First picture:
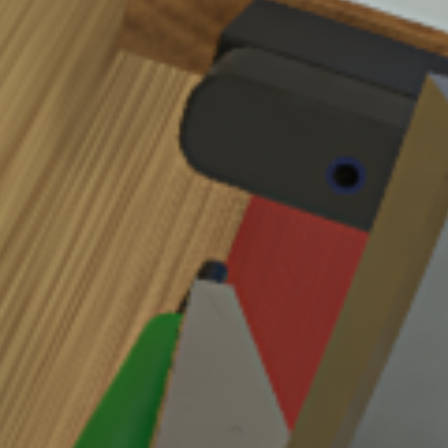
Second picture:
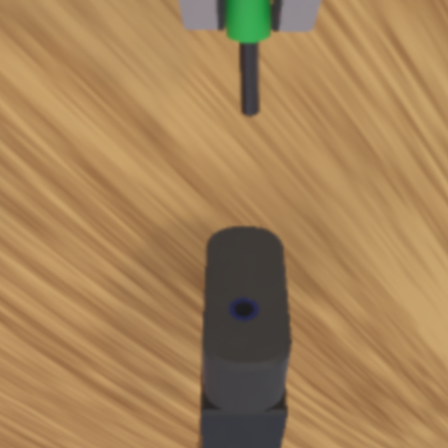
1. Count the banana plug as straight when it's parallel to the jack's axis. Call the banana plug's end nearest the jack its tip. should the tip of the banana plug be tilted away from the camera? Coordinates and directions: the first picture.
yes

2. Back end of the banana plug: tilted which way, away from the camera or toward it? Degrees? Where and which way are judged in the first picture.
Away from the camera, 3°

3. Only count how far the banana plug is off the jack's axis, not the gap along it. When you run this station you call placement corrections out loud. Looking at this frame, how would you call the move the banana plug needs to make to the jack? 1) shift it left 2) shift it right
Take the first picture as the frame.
2

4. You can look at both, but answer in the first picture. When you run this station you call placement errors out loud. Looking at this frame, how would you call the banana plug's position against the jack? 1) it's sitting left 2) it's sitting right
1
